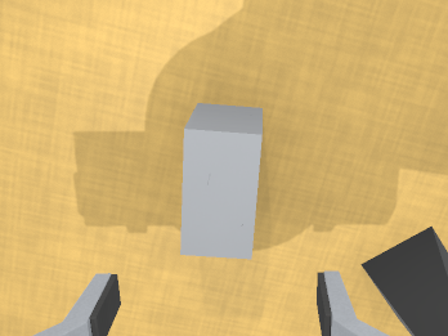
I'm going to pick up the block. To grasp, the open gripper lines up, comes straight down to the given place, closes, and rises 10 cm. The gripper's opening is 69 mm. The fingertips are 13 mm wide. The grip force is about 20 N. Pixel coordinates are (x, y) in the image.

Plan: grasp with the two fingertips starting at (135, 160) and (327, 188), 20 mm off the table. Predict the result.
It's held firmly, and lifts cleanly.
